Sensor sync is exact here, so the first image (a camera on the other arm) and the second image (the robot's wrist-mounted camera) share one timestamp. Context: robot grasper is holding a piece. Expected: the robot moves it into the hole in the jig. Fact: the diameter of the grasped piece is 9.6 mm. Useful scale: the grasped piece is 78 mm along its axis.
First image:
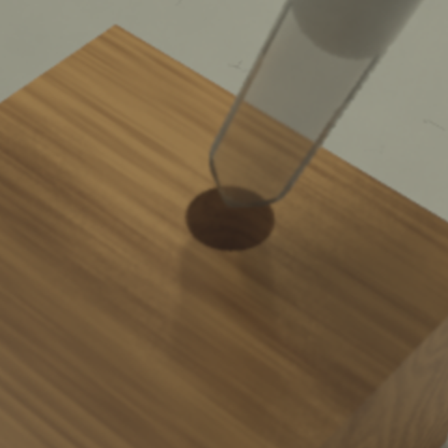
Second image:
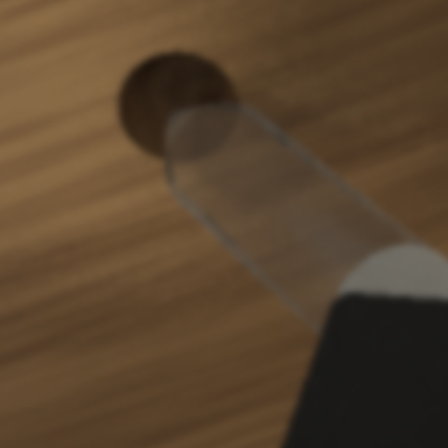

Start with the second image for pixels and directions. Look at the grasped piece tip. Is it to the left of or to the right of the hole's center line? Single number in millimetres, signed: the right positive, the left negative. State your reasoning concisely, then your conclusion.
Tip at (180, 123), hole at (178, 107)
Gap along the axis ≈ 3.5 mm
Pushed straight in, it lands at (181, 107)
Its miss has a component of 3.4 px to the right
Scale that way ≈ 11.91 px/mm
Offset = 3.4 / 11.91 = 0.3 mm
Answer: 0.3

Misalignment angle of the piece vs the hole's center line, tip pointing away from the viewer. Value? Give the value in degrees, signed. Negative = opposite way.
3

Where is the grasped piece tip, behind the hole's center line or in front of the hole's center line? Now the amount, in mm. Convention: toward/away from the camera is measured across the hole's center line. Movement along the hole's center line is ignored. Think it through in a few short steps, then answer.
The second image: tip at (180, 123), hole at (178, 107)
The first image: tip at (232, 197), hole at (230, 218)
Let g be the gap along the axis, d the offset away from the second image's camera, and s the offset to the right in the second image
s ≈ 0.3 mm
In the second image it looks 1.3 mm out along the axis: 0.38 g + 0.92 d = 1.3
In the first image it looks 2.3 mm out along the axis: 0.69 g - 0.33 d - 0.64 s = 2.3
Solving: g = 3.6 mm, d = -0.1 mm
Answer: In front, 0.1 mm

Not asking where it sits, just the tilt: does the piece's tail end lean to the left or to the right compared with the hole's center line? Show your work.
Tip at (180, 123)
30 mm back along its center line: (338, 261)
If it were straight, that would be at (175, 287)
The difference has a component of 163.6 px to the right
At about 14.3 px/mm, that's 163.6 / 14.3 = 11.4 mm
Its tail end leans asin(11.4 / 30) = 22° that way, so its tip points to the left
Answer: Right

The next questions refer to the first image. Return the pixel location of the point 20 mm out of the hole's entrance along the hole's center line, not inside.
(239, 81)

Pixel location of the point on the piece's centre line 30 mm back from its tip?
(315, 61)

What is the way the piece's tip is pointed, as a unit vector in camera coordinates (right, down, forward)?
[-0.21, 0.29, 0.93]

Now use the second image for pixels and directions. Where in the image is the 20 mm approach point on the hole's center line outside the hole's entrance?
(174, 206)

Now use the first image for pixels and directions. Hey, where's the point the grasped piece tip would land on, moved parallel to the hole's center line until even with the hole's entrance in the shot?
(231, 219)

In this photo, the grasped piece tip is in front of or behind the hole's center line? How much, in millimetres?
In front, 0.2 mm

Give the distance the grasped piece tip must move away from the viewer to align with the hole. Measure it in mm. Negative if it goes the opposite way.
0.2
